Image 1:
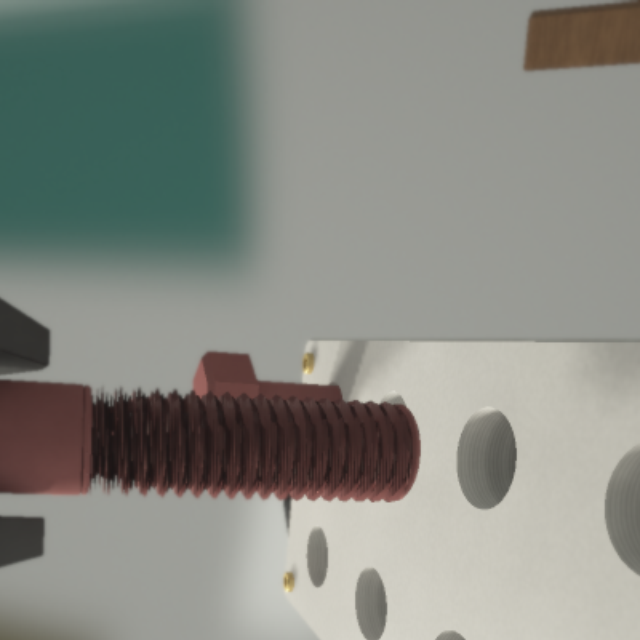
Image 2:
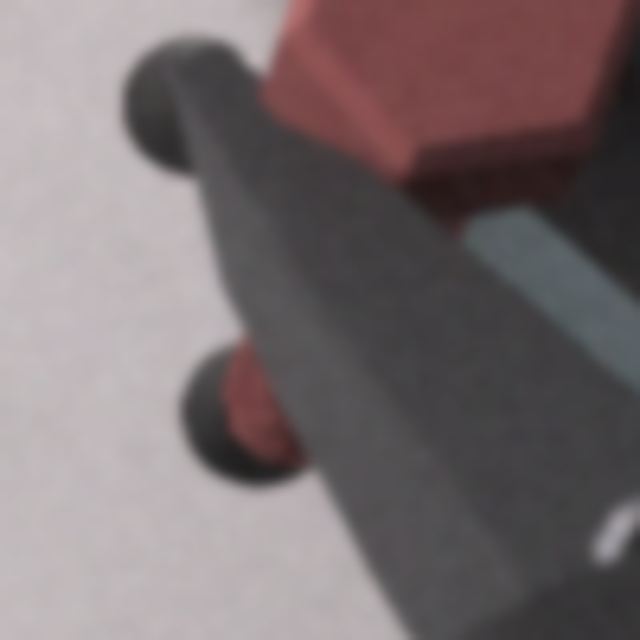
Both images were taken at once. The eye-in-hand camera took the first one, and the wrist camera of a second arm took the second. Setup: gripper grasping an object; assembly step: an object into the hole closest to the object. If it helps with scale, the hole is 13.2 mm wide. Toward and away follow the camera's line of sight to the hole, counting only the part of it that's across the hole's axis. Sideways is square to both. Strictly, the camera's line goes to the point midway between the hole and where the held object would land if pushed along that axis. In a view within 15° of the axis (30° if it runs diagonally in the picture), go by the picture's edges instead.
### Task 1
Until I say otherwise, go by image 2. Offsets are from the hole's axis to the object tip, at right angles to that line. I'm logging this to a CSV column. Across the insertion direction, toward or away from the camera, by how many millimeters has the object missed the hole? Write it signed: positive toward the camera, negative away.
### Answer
2.5
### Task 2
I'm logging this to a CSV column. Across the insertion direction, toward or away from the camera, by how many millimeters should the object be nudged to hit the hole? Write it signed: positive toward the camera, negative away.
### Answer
-2.5
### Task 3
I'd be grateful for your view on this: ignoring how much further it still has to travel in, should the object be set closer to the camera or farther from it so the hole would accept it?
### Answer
farther
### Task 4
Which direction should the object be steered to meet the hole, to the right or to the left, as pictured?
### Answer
It should be steered to the left.
